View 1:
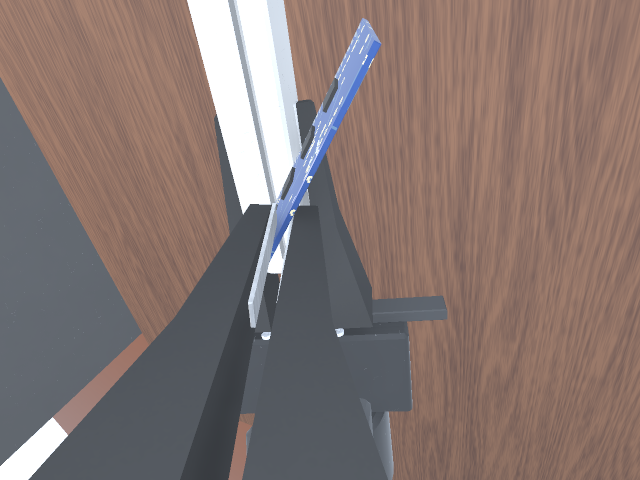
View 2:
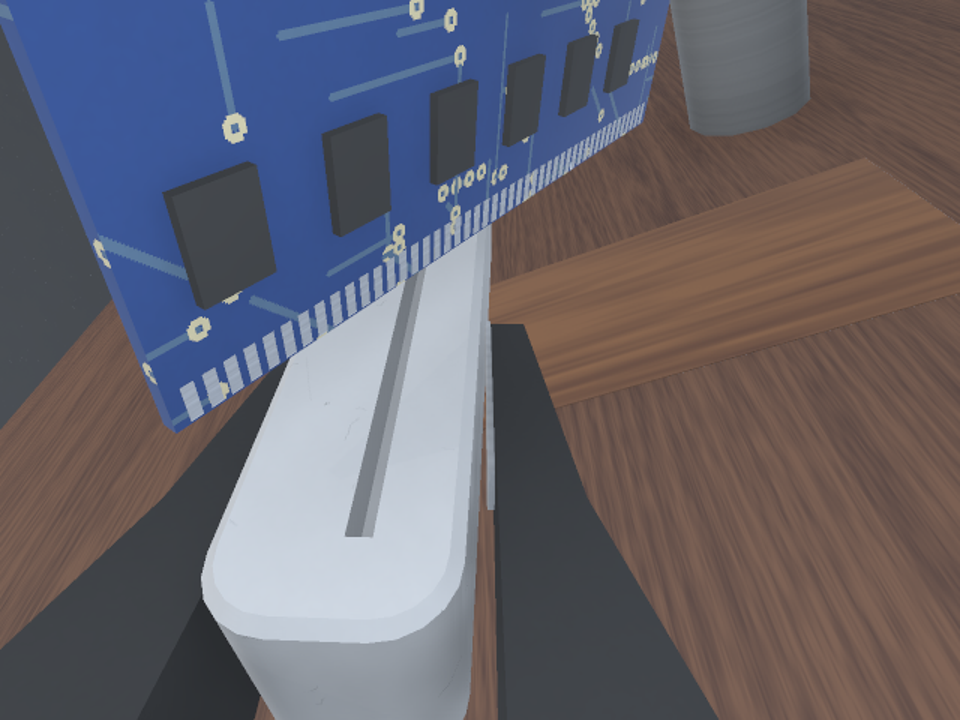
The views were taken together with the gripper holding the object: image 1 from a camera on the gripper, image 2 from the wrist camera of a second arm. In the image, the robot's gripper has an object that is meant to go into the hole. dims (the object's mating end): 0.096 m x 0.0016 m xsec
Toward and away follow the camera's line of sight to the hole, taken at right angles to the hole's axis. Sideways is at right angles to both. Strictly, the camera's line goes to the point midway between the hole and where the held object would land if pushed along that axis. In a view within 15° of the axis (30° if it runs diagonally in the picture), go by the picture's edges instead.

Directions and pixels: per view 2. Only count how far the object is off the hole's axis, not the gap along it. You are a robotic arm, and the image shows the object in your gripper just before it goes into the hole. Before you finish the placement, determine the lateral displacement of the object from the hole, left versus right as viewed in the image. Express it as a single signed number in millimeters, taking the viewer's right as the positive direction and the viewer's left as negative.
+10.7 mm

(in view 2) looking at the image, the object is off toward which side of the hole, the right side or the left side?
the right side

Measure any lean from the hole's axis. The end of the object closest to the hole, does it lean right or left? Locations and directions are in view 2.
It leans left.

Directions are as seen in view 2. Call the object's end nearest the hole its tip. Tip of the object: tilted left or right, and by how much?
Left by 3.4°

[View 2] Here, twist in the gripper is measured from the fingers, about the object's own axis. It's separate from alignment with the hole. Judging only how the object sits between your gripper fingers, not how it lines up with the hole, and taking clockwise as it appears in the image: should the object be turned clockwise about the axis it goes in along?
No

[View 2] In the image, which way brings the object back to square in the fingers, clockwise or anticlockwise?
anticlockwise

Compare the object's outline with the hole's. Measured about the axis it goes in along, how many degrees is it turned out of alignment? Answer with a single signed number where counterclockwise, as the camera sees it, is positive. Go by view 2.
-31.8 degrees

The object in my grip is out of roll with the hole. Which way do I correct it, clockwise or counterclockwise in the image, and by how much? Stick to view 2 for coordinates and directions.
Counterclockwise, by 31.8°.

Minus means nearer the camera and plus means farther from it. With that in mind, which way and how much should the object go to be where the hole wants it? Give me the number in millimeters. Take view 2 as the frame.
+6.2 mm

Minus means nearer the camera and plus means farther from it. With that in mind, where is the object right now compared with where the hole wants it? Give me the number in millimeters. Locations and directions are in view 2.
-6.2 mm
